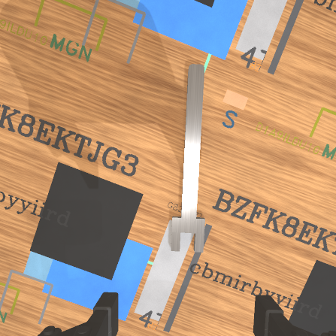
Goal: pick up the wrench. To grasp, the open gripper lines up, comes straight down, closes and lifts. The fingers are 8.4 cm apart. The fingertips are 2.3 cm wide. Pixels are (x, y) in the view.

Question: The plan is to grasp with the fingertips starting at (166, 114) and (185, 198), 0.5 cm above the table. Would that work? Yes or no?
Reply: No
